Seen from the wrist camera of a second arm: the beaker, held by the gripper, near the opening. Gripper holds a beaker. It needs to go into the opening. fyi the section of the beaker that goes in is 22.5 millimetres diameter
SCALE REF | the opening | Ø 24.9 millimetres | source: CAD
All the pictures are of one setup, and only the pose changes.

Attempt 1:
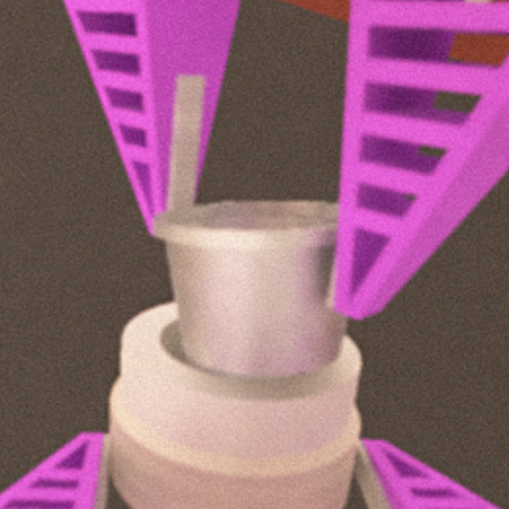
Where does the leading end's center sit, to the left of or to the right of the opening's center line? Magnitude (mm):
3 mm right
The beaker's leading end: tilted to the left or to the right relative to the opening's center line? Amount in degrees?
6 deg right
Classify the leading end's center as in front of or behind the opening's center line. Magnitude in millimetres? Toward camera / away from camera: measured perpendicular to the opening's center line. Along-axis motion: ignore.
5 mm in front
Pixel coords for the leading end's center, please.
(260, 346)
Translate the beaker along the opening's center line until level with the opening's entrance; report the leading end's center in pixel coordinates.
(259, 358)

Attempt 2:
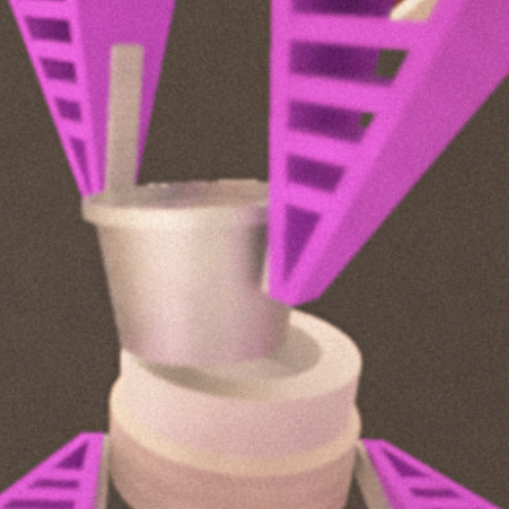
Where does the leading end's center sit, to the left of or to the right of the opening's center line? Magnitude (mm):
5 mm left
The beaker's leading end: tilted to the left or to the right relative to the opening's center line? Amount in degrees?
6 deg right
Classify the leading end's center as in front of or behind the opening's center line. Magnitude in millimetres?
11 mm in front
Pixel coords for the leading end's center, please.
(202, 336)
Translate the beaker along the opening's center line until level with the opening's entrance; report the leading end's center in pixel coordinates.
(200, 372)

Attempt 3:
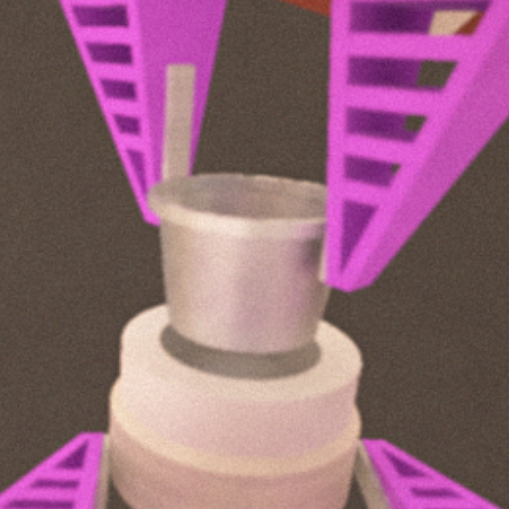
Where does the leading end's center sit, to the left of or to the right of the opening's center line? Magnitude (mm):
0 mm
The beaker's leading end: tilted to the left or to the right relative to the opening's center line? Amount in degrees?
0 deg
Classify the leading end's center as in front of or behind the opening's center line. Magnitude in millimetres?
0 mm
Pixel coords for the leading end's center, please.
(241, 320)
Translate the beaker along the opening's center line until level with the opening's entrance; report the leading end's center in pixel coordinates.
(239, 341)

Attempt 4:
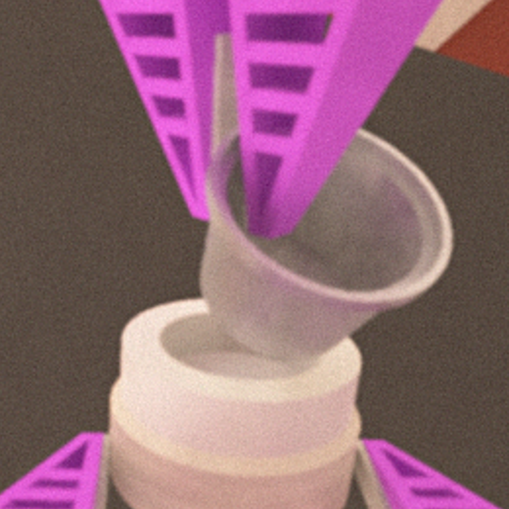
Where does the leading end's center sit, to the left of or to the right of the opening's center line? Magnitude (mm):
5 mm right
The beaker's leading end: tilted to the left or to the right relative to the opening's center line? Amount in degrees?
15 deg left
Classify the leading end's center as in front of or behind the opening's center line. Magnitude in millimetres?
4 mm in front
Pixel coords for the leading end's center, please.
(276, 291)
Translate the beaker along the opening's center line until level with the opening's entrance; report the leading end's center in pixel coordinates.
(269, 355)

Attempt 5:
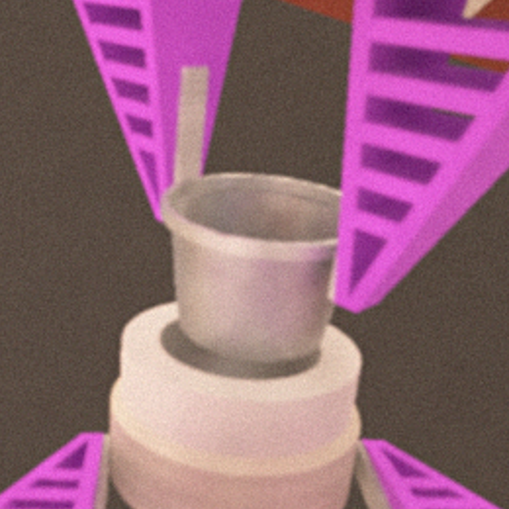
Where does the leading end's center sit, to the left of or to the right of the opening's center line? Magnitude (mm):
1 mm right
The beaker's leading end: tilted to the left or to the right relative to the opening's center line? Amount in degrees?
1 deg left
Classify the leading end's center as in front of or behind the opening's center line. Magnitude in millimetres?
3 mm behind
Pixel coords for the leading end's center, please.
(250, 322)
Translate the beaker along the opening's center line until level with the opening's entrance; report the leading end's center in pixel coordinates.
(248, 336)

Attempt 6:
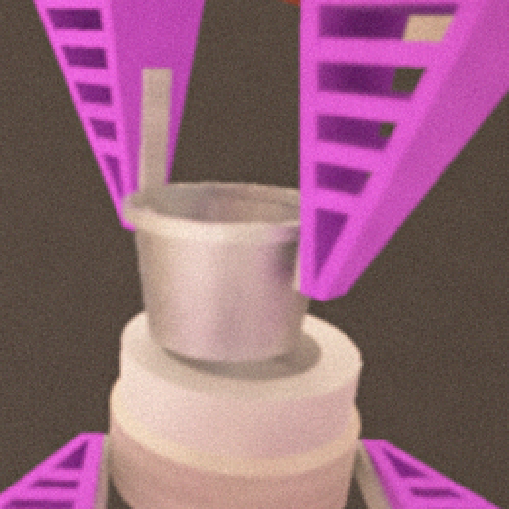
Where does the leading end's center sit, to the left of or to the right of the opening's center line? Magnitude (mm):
3 mm left
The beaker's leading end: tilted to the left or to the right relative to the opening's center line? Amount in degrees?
2 deg right
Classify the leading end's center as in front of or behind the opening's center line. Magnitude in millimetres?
3 mm in front
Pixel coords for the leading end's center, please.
(223, 329)
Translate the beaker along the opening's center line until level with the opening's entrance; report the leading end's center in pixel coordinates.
(221, 347)

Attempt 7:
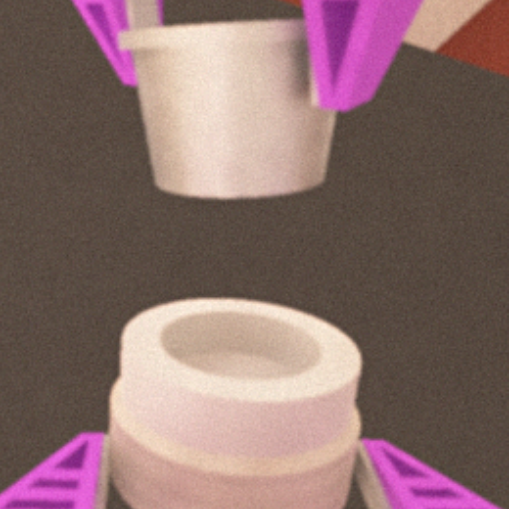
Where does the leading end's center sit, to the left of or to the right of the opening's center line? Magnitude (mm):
2 mm left
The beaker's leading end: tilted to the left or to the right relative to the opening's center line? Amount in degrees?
5 deg right
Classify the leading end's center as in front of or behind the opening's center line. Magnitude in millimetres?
3 mm in front
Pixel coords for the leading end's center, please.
(238, 179)
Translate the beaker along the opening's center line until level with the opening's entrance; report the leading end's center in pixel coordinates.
(222, 349)

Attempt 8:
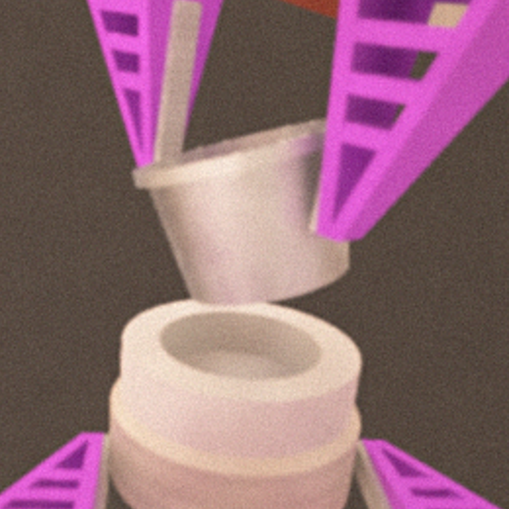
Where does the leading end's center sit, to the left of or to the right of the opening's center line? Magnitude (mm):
3 mm right
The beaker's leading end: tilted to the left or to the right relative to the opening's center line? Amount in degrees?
17 deg right
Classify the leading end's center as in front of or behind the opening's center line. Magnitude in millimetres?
3 mm in front
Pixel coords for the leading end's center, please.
(268, 278)
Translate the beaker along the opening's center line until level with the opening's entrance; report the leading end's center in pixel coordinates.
(259, 352)
